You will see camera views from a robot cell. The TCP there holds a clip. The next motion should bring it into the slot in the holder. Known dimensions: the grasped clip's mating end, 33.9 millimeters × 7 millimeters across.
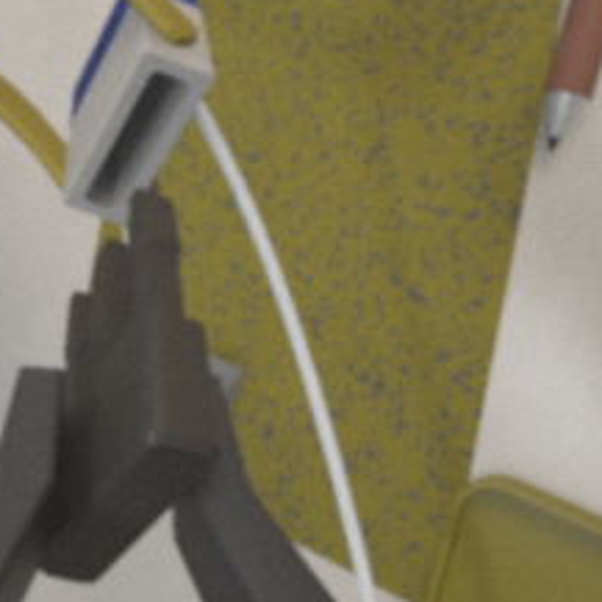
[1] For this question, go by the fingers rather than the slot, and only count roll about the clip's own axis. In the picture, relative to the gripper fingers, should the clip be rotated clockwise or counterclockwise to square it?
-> It should be rotated counterclockwise.
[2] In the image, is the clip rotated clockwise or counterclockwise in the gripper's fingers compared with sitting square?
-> clockwise
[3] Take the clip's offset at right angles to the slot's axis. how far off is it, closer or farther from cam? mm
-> farther, 5.1 mm
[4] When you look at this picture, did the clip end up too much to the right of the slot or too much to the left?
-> left
